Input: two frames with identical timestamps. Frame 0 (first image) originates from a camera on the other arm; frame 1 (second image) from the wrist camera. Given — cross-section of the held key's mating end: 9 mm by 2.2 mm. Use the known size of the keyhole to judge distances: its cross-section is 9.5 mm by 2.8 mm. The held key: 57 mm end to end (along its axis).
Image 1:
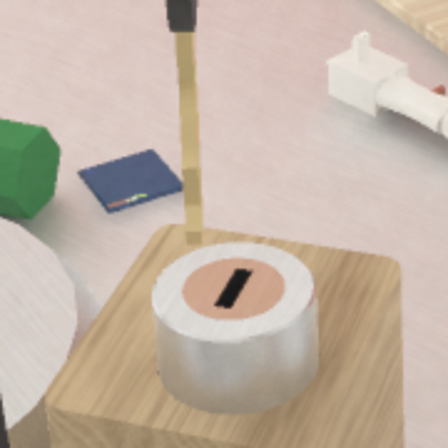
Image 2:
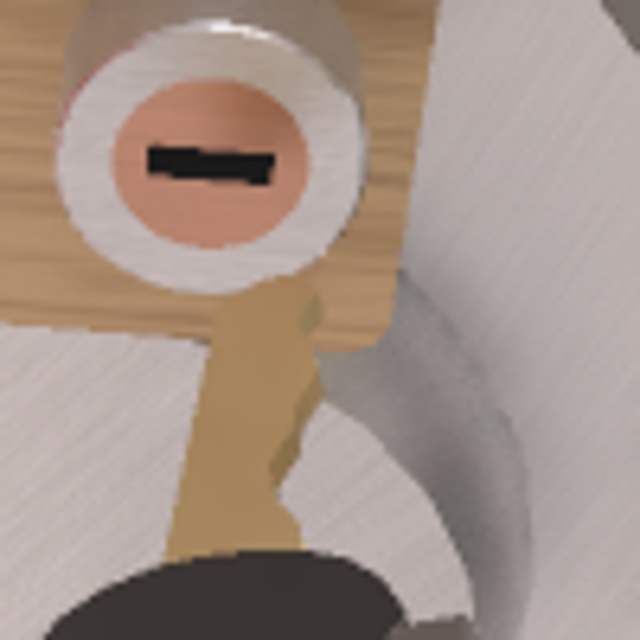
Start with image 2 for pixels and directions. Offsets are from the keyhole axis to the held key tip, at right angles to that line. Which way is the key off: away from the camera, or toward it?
away

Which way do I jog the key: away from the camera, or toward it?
toward

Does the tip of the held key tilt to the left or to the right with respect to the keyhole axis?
right

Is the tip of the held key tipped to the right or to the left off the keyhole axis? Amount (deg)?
right, 6.3°

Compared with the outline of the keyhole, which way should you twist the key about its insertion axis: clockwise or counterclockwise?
Twist it clockwise.

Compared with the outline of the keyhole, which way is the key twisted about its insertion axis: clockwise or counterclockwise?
It's twisted counterclockwise.

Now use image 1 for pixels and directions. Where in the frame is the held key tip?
(194, 240)

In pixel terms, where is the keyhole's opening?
(233, 288)

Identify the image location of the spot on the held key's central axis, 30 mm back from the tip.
(185, 40)

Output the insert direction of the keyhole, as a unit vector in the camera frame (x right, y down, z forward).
[0.04, 0.89, 0.45]

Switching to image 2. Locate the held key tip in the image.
(285, 288)

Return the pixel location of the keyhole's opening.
(210, 164)

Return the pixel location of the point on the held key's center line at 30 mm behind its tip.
(238, 545)

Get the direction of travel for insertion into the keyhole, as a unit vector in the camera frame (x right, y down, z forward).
[0.04, -0.67, 0.74]

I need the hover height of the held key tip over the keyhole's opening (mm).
11.9 mm

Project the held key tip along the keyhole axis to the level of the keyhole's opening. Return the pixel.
(283, 204)

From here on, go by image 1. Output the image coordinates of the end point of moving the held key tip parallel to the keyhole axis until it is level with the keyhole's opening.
(200, 309)

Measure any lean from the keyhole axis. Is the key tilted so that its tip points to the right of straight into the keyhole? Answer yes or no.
no

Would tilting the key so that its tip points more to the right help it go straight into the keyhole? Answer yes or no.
yes

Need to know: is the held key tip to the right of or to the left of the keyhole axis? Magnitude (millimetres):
left, 5.0 mm
